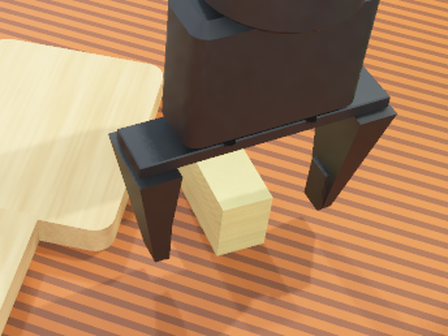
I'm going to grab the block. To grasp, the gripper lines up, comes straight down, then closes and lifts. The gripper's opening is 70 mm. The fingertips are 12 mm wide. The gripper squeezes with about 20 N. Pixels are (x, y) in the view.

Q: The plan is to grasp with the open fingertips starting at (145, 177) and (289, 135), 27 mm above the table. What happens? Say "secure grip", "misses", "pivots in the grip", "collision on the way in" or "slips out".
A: secure grip
